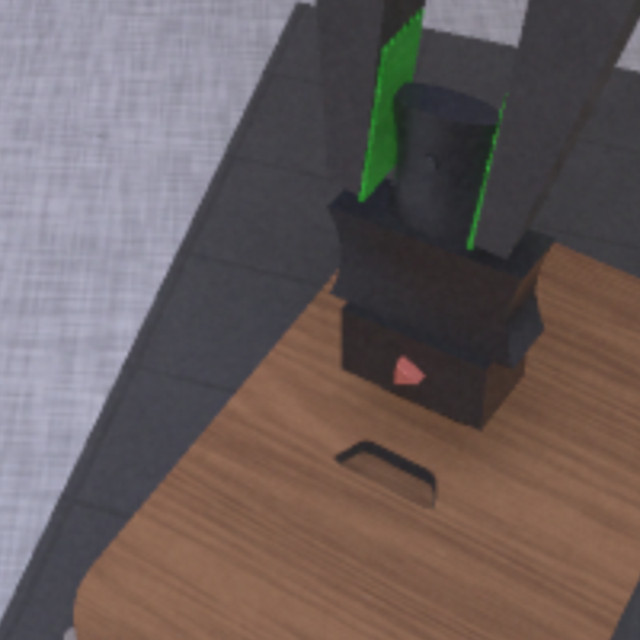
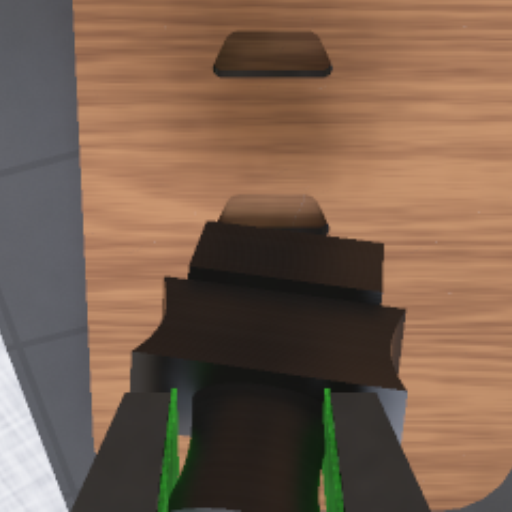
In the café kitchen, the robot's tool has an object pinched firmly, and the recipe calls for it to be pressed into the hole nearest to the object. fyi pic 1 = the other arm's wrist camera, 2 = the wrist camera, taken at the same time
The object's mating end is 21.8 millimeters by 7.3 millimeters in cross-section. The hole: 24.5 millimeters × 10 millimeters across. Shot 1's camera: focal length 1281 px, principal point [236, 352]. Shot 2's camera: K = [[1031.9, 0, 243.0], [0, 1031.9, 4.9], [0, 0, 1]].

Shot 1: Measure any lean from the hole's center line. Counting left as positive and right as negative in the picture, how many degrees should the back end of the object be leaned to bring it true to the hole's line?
-8°
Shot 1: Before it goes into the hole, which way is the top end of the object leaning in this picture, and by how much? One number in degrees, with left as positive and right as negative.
8°
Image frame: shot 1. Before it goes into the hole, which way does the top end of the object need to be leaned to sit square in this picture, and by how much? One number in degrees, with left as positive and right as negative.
-8°
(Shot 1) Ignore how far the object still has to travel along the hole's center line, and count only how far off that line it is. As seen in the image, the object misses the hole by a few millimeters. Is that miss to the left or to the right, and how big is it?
To the right, 5 mm
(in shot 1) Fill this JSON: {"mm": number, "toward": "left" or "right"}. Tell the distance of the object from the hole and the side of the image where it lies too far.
{"mm": 5, "toward": "right"}
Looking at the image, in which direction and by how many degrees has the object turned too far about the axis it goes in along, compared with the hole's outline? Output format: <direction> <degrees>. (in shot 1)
clockwise 4
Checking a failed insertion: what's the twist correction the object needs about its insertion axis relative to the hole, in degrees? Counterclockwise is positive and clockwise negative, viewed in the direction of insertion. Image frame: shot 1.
4°
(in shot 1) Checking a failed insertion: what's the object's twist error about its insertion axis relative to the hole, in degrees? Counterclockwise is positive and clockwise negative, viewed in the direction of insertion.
-4°
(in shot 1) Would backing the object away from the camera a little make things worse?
Yes
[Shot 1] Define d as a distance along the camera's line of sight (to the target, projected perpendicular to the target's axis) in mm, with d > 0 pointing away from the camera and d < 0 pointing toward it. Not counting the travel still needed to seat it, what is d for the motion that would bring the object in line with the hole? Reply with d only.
-3
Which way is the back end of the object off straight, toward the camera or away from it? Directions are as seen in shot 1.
Away from the camera, by 2°.
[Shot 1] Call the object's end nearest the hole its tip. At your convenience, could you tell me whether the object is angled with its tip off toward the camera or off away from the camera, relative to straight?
Toward
